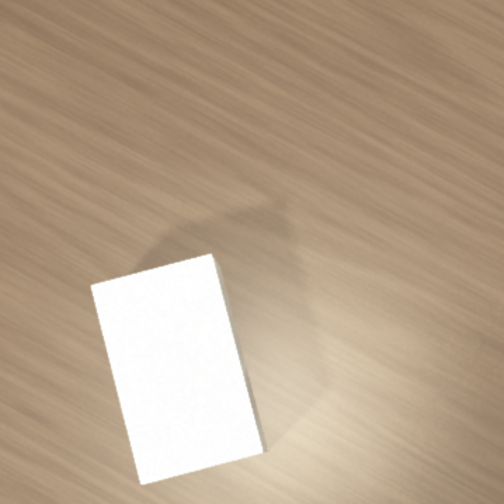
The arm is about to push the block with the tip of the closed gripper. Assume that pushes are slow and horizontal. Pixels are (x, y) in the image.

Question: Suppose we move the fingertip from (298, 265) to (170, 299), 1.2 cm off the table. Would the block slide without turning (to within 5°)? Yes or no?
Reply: No
